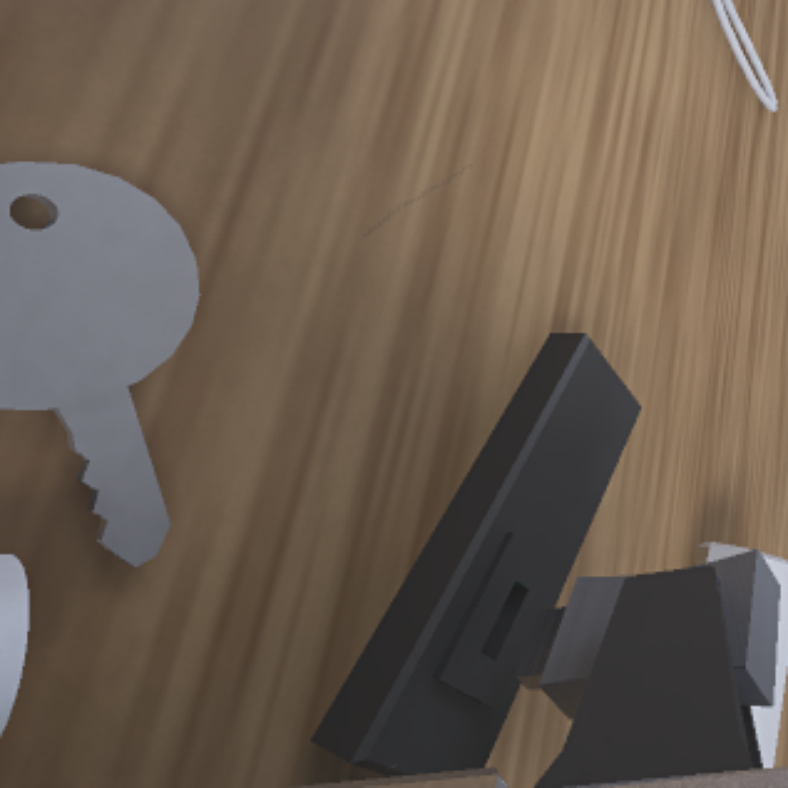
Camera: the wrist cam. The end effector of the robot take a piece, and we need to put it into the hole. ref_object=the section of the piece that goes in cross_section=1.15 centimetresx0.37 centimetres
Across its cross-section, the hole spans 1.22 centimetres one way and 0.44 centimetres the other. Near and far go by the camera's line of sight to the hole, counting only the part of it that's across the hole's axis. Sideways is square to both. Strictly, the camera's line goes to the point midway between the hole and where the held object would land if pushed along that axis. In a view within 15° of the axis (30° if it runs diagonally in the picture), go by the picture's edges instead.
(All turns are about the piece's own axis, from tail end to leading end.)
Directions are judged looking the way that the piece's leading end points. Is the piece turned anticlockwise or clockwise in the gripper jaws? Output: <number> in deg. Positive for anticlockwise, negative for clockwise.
0
